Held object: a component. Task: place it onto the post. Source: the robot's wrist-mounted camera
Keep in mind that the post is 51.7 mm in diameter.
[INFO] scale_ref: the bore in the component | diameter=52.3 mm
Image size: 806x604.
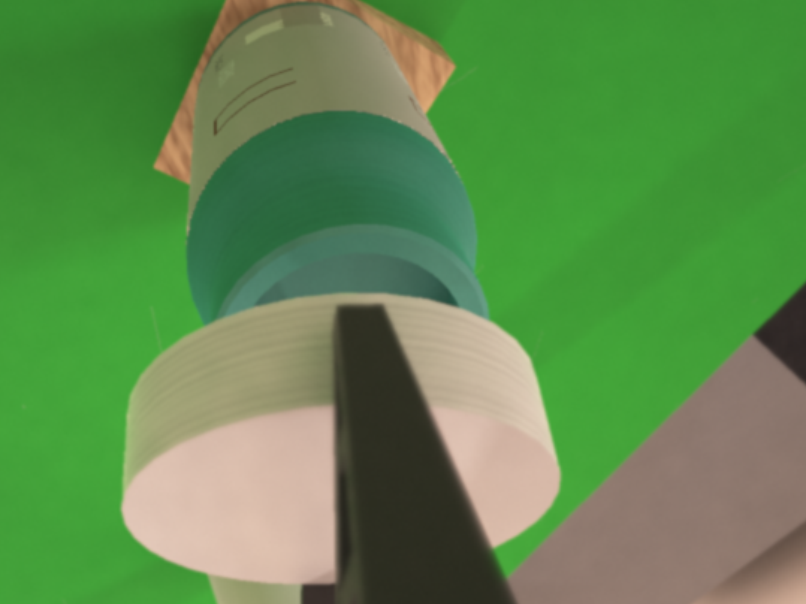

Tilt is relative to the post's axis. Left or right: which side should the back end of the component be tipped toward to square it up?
Right

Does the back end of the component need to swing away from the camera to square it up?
No

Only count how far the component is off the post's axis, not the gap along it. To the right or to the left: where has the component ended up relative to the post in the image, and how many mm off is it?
To the left, 5.3 mm

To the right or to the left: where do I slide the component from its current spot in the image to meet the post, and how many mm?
To the right, 5.3 mm

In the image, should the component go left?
No

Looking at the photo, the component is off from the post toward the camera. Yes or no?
Yes

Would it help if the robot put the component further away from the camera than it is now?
Yes
